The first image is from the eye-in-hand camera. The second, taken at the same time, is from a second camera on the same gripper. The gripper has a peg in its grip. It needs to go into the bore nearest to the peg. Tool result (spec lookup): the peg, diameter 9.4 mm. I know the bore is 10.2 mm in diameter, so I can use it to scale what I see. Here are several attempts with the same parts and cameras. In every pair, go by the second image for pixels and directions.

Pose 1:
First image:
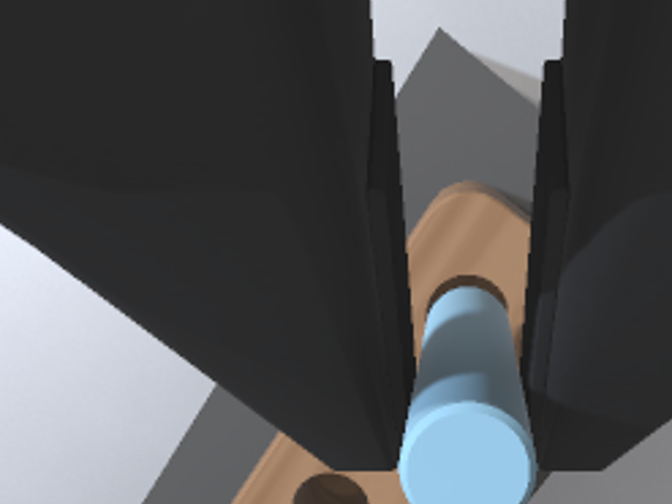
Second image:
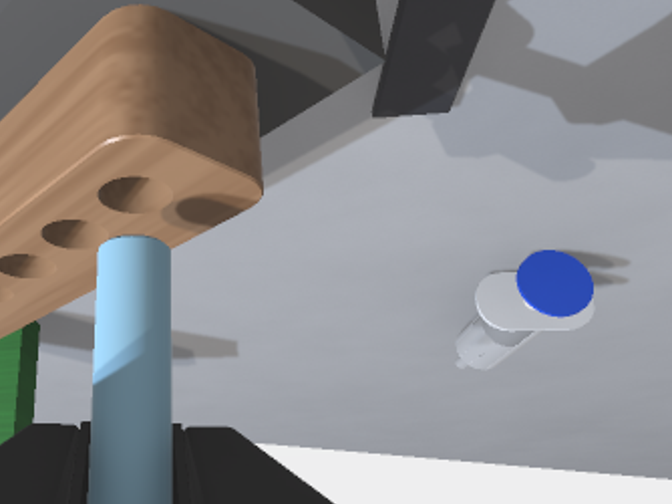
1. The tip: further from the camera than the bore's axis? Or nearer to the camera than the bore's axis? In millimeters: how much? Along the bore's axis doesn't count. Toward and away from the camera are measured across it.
0 mm

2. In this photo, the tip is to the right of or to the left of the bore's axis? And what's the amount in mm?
0 mm
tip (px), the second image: [134, 248]
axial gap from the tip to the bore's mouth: 8 mm

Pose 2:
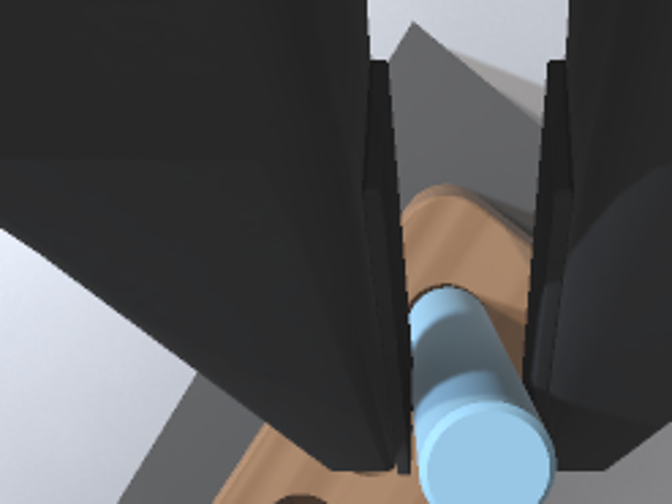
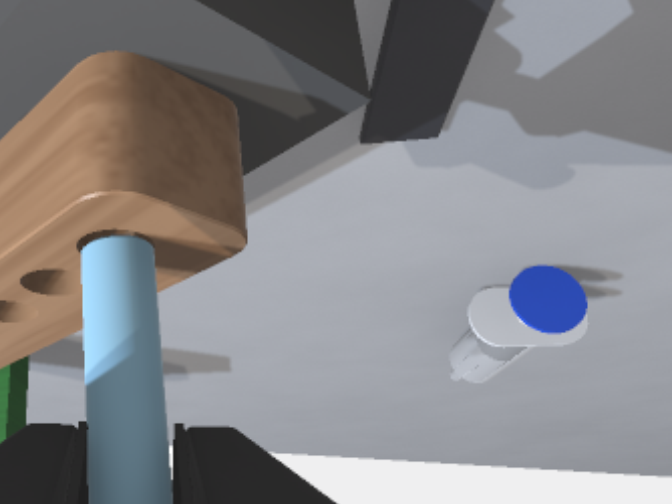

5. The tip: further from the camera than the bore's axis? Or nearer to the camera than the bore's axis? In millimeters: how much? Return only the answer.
0 mm

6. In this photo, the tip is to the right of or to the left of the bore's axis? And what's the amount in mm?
0 mm
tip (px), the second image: [117, 248]
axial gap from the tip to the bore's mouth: 0 mm

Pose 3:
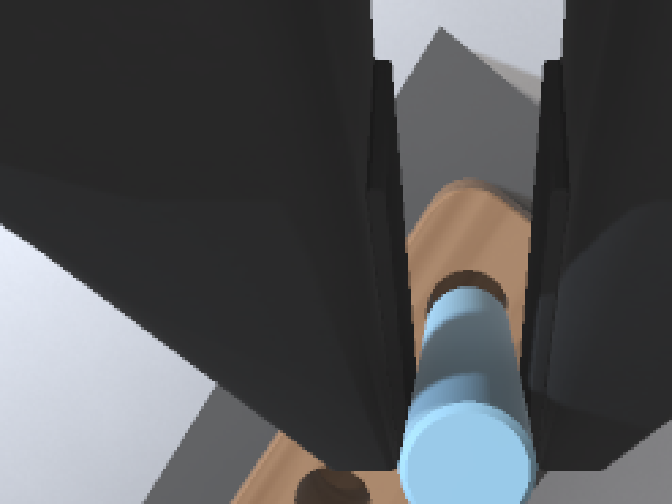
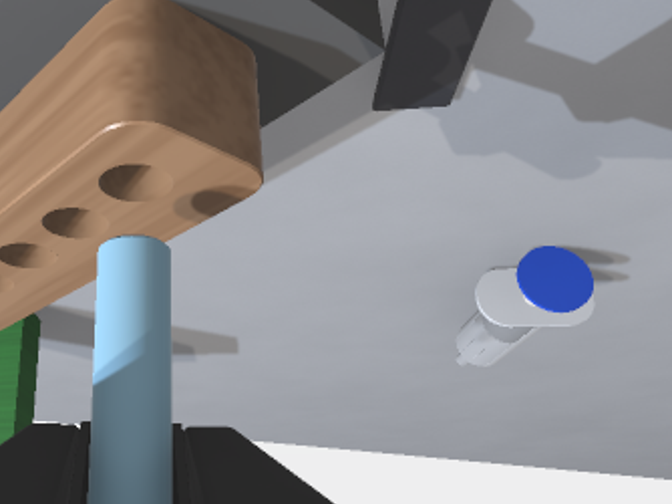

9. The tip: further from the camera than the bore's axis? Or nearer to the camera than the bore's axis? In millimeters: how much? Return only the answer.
0 mm

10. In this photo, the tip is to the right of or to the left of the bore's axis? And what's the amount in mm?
0 mm
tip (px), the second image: [134, 248]
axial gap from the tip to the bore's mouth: 10 mm
